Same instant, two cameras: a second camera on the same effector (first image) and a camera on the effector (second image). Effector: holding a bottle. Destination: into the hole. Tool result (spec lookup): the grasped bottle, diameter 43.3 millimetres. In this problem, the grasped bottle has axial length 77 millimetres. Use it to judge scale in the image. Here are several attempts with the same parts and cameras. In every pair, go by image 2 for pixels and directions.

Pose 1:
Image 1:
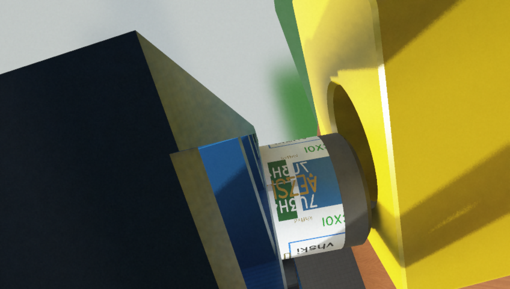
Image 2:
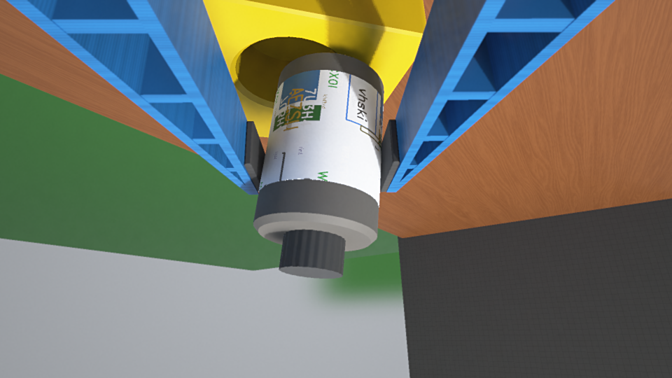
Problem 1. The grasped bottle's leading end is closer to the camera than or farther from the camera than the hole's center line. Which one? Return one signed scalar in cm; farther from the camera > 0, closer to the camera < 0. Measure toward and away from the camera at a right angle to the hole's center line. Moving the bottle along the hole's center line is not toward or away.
+0.05
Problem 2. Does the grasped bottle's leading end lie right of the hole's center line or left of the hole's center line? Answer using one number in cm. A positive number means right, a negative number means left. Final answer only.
+1.68
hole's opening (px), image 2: (291, 79)

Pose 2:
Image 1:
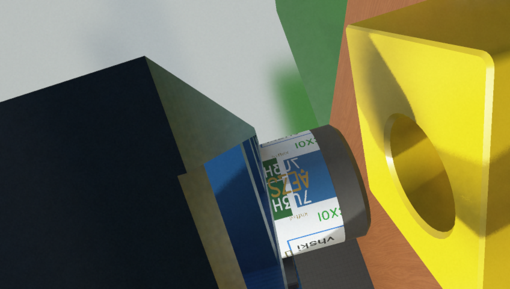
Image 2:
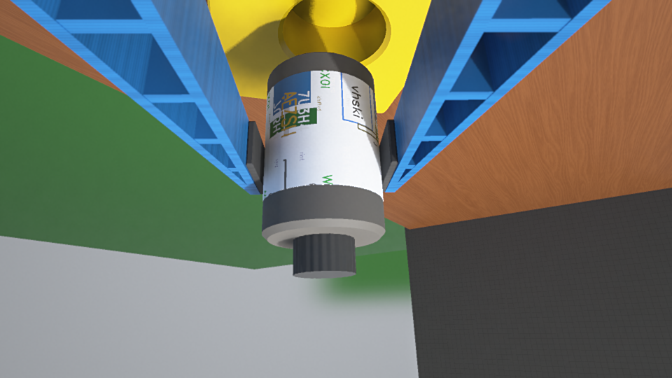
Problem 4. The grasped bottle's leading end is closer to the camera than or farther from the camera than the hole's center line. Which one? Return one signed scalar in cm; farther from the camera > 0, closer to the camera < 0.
-0.06
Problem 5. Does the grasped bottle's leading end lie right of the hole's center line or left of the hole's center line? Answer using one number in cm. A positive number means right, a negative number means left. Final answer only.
-0.62
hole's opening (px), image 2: (334, 38)

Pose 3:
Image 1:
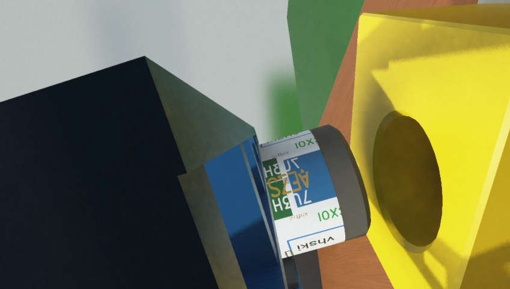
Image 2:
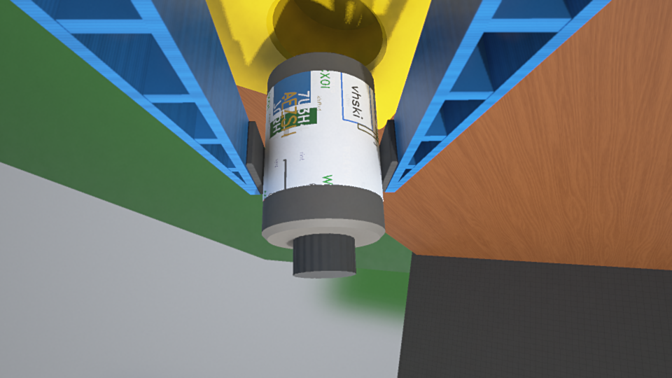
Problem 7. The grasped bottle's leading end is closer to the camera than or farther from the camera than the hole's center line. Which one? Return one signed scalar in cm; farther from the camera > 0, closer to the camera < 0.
+0.91
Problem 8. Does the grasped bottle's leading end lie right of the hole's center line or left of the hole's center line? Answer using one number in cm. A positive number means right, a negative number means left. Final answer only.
+0.24
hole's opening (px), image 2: (326, 39)

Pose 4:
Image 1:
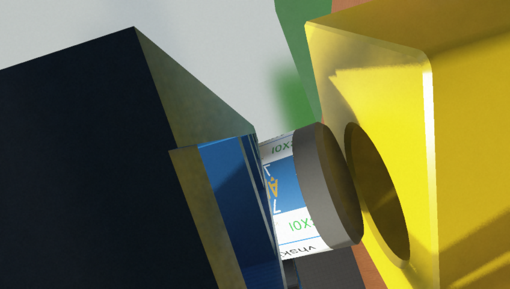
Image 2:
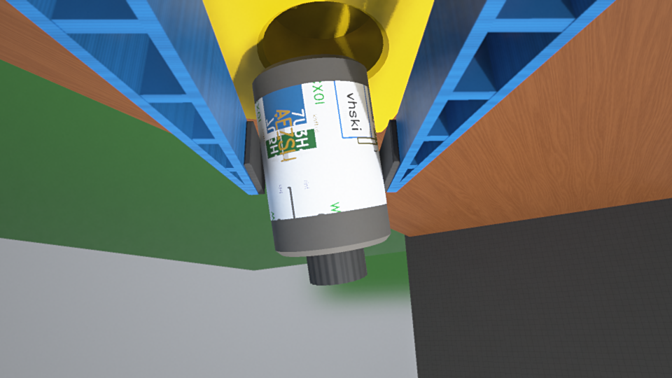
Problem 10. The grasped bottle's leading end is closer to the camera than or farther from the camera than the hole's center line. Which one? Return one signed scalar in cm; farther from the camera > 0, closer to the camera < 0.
+0.44
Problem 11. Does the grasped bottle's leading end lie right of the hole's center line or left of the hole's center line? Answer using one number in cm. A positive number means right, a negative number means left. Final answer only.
-0.54
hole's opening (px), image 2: (323, 54)
